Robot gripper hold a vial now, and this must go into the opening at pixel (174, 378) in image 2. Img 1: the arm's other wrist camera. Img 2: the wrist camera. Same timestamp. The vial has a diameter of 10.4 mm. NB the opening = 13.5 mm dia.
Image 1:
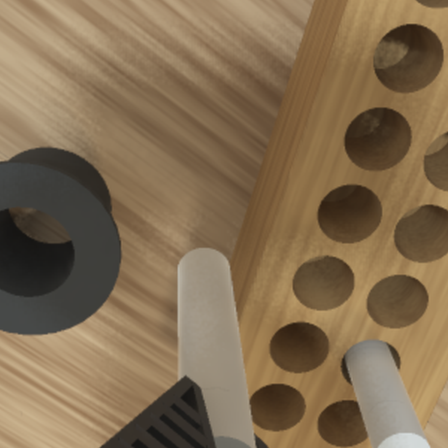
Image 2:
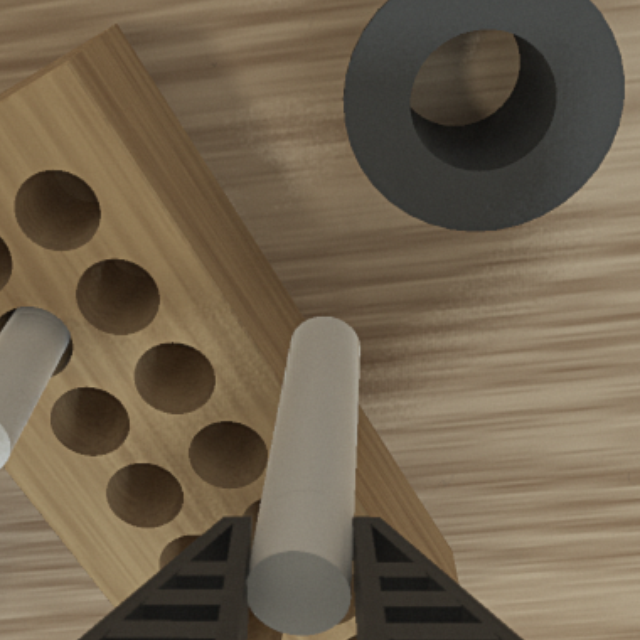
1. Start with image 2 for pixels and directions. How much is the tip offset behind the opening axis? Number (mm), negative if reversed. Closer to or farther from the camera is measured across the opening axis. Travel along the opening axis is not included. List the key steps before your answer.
Image 2: tip at [325, 344], opening at [174, 378]
Image 1: tip at [203, 268], opening at [323, 283]
Let g be the gap along the axis, d the offset away from image 2's camera, and s the offset to the right in image 2
s ≈ 22.6 mm
In image 2 it looks -10.4 mm out along the axis: 0.53 g + 0.84 d - 0.12 s = -10.4
In image 1 it looks -9.2 mm out along the axis: 0.51 g - 0.27 d - 0.82 s = -9.2
Solving: g = 10.1 mm, d = -15.5 mm
=> -15.5
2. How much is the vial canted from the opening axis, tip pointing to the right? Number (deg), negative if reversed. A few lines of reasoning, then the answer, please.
Tip at [325, 344]
50 mm back along its center line: [297, 593]
If it were straight, that would be at [330, 593]
The difference has a component of 31.6 px to the left
At about 10.19 px/mm, that's 31.6 / 10.19 = 3.1 mm
Its tail end leans asin(3.1 / 50) = 4° that way, so its tip points to the right
=> 4
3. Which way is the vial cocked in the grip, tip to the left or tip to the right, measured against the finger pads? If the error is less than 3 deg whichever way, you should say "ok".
Right
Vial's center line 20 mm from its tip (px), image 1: [208, 329]
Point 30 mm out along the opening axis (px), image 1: [350, 369]
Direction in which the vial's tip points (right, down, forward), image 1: [-0.04, -0.37, 0.93]
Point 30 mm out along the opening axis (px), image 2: [142, 496]
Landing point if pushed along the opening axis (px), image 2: [324, 314]
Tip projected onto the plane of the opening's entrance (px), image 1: [203, 245]
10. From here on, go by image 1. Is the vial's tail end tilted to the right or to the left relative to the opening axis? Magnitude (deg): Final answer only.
Right, 2 deg
